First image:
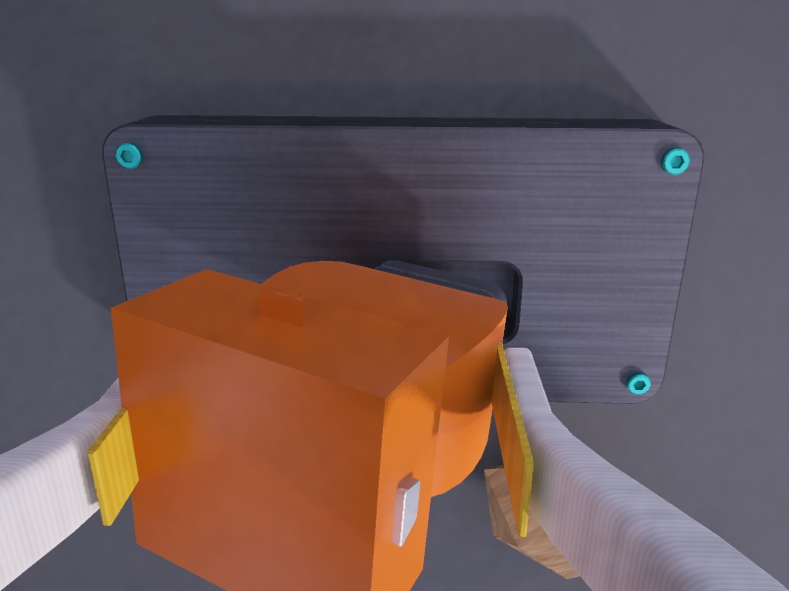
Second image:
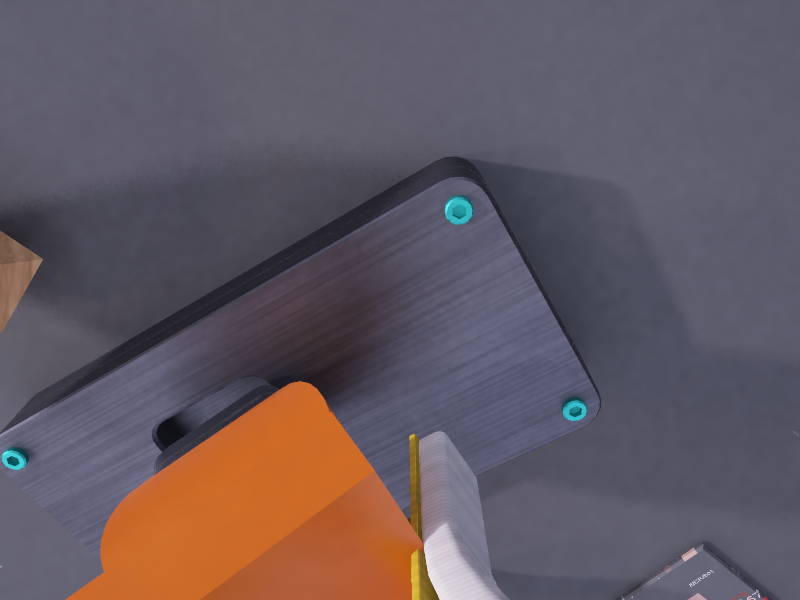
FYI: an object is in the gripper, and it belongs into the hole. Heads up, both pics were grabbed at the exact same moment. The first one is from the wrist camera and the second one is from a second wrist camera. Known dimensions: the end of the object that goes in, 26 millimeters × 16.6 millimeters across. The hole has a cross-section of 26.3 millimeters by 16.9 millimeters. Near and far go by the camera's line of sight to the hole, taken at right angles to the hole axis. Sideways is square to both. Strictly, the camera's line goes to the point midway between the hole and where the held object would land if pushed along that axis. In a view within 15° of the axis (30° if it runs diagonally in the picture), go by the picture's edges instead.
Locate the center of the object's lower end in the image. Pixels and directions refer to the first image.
[440, 310]
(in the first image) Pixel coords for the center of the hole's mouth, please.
[451, 303]
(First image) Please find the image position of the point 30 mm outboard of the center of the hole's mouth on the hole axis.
[460, 379]
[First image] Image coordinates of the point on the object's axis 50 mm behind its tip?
[284, 444]
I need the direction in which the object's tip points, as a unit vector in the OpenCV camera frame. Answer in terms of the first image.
[0.45, -0.31, 0.84]
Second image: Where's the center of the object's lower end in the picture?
[234, 449]
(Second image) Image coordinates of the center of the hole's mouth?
[228, 433]
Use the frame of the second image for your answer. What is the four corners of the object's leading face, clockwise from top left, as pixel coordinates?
[150, 459], [268, 378], [311, 440], [200, 519]
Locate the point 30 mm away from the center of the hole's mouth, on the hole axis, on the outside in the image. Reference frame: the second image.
[181, 555]
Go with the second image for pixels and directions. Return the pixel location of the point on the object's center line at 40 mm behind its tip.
[277, 580]
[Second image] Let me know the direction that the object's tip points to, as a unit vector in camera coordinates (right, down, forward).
[-0.37, -0.21, 0.90]
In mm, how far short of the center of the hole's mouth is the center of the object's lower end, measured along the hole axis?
5 mm
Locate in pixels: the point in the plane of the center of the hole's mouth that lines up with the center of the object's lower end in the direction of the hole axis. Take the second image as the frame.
[240, 431]
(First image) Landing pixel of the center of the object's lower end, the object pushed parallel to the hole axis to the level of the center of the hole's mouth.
[439, 299]
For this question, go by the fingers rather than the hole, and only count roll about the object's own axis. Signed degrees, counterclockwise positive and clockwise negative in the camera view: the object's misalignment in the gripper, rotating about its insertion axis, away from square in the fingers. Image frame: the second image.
-4°
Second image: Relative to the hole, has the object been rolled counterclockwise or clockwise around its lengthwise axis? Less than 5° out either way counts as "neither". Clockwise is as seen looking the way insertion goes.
neither
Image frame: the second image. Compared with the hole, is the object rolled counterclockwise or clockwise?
clockwise
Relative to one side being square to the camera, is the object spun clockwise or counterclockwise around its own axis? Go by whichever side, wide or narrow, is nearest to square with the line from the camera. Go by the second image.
counterclockwise
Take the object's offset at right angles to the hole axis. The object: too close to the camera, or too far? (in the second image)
Too close
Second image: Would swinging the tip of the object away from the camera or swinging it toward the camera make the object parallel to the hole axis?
toward
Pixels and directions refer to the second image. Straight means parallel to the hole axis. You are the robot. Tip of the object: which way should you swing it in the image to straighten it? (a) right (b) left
a
